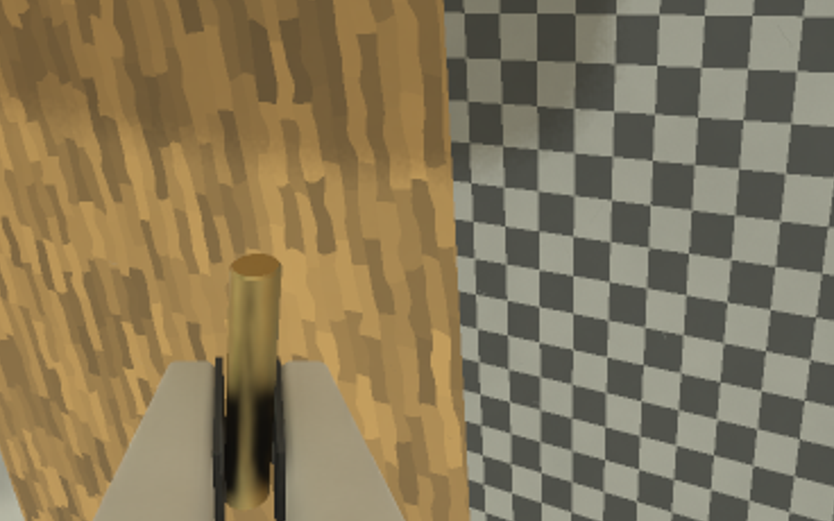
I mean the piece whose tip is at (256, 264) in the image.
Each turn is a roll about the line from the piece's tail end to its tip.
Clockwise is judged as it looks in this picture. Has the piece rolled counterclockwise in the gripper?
No
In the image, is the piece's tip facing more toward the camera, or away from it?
Toward
